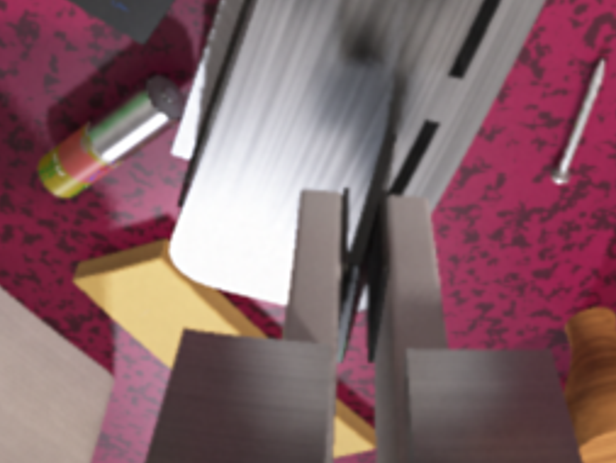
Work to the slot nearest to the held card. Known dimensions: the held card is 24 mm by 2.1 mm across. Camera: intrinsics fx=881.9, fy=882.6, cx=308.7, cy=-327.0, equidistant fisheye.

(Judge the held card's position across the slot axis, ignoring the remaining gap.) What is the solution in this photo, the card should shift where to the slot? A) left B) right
B

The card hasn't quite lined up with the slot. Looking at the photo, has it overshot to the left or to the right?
It has overshot to the left.

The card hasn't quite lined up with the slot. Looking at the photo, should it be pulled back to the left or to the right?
It should be pulled back to the right.

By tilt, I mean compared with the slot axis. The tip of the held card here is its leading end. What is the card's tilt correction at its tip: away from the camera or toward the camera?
The tip needs 4° toward the camera.

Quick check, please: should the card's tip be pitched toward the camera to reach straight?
Yes

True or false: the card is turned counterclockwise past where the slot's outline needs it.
True

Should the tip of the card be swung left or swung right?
It should be swung left.

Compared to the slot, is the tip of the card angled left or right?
Right.

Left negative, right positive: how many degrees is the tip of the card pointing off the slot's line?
10°

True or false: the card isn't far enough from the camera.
False

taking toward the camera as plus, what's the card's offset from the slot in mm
-2.4 mm

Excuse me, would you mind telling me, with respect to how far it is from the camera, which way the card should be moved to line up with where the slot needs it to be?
Nearer the camera
